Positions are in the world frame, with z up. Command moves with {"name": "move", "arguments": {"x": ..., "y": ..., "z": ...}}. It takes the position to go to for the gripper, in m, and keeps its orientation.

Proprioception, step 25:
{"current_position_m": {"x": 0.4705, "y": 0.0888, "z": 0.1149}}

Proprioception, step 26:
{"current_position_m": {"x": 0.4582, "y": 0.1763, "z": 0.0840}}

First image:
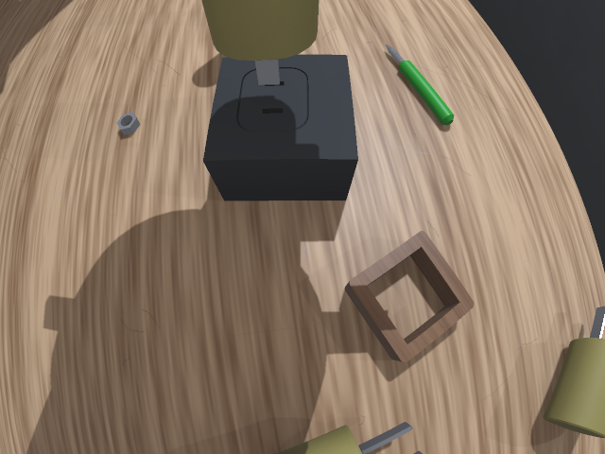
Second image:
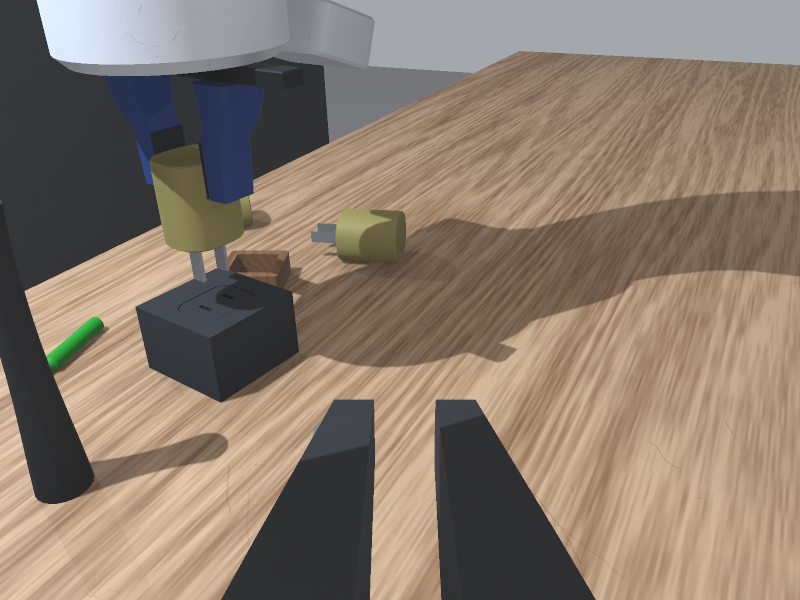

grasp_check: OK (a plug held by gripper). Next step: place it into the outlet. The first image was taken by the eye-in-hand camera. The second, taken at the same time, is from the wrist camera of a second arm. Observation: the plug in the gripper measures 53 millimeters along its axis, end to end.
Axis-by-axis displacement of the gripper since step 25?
{"x": -0.0123, "y": 0.0875, "z": -0.0309}

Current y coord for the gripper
0.1763

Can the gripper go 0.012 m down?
{"name": "move", "arguments": {"x": 0.4582, "y": 0.1763, "z": 0.0720}}
